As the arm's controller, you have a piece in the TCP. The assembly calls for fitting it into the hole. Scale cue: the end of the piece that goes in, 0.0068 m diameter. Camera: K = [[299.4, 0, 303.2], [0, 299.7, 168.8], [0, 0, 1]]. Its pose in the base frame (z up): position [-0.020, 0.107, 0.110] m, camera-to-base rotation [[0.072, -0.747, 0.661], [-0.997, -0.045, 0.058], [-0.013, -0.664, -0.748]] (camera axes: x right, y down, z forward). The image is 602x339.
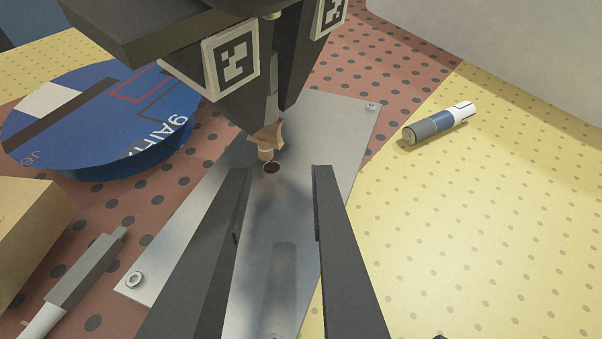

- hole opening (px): [271, 167]
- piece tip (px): [266, 156]
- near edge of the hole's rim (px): [272, 173]
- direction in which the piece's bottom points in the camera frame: [-0.04, 0.71, 0.71]
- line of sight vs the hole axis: 43 degrees
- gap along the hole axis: 4 mm
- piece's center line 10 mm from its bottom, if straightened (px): [263, 140]
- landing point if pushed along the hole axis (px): [266, 161]
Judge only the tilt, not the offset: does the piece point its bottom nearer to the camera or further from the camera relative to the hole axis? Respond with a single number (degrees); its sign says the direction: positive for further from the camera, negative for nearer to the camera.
-3
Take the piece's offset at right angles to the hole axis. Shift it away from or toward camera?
Toward
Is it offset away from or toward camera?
Away
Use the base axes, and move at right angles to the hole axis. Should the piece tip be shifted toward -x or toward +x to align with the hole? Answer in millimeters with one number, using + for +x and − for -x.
-3
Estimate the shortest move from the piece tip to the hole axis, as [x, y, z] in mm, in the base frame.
[-3.1, -2.6, 0.0]
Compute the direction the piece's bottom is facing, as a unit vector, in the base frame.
[-0.06, 0.05, -1.00]
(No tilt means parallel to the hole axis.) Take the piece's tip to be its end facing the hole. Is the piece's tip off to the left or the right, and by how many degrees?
The left, 4°
